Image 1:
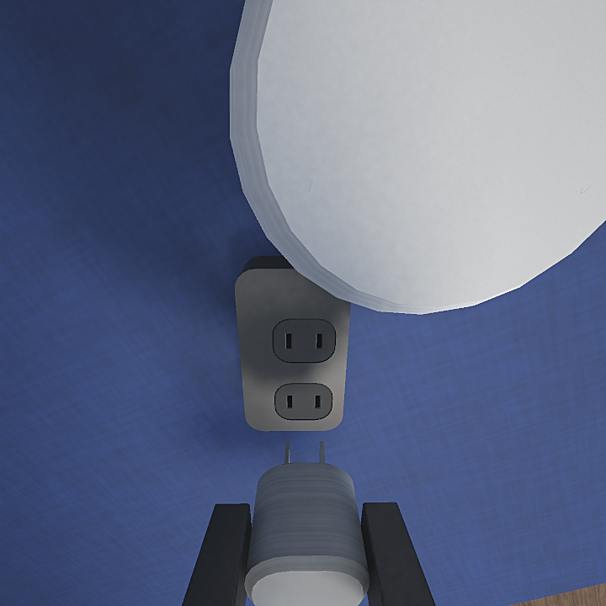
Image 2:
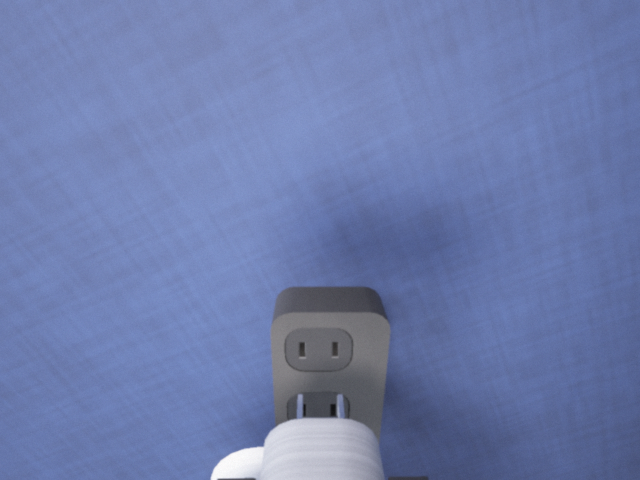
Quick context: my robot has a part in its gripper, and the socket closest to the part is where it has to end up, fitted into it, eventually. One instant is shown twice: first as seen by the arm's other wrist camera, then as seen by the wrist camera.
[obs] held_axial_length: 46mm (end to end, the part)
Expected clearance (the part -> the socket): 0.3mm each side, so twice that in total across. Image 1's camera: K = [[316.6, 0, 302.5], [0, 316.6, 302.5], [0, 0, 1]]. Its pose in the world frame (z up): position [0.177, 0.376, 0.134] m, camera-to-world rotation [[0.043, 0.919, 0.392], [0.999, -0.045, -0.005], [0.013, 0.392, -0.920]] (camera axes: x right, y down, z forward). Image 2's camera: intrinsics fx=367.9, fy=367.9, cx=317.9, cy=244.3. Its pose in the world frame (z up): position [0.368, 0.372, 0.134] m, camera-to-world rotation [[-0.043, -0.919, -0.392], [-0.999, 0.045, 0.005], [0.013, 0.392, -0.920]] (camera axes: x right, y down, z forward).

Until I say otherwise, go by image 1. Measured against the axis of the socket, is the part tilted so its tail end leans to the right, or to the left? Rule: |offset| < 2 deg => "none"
none
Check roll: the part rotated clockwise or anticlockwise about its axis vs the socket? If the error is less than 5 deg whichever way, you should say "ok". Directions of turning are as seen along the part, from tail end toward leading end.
ok
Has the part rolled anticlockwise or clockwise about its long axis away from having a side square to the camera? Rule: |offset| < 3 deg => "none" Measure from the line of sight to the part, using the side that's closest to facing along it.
none
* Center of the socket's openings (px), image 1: [303, 402]
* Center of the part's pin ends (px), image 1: [304, 446]
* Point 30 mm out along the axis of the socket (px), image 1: [304, 457]
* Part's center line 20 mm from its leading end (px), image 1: [305, 496]
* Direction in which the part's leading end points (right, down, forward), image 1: [-0.01, -0.39, 0.92]
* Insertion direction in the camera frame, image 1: [-0.01, -0.39, 0.92]
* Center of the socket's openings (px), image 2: [318, 350]
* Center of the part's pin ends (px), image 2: [320, 400]
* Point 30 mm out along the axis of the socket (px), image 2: [320, 413]
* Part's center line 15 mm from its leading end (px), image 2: [321, 441]
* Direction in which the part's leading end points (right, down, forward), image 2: [-0.01, -0.39, 0.92]
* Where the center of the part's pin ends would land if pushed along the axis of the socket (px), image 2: [319, 350]
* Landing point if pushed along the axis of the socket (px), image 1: [303, 402]
